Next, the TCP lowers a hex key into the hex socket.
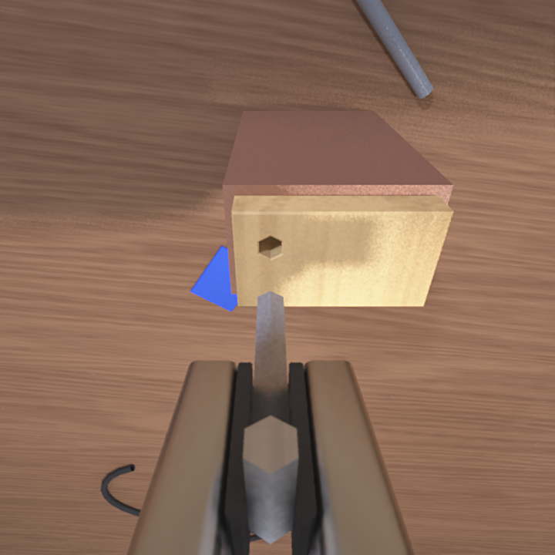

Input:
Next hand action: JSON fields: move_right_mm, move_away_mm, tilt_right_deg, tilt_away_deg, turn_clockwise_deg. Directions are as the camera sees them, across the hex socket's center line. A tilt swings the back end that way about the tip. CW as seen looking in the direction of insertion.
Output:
{"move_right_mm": 0.0, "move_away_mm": 0.1, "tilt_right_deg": 0, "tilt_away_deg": 0, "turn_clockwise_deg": 0}
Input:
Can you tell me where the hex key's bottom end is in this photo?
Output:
(270, 301)
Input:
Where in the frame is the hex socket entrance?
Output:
(270, 248)
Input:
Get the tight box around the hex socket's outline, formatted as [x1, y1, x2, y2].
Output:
[258, 237, 282, 258]
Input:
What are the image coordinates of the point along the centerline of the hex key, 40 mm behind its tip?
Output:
(270, 526)
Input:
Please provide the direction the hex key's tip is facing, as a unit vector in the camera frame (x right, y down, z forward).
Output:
[0.00, -0.58, 0.81]
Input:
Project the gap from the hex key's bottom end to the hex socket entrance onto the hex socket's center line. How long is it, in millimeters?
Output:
20.9 mm
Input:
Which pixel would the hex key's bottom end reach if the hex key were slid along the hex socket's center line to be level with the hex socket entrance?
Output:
(270, 247)
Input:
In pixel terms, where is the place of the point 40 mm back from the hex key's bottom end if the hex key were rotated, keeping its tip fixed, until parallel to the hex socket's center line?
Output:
(270, 527)
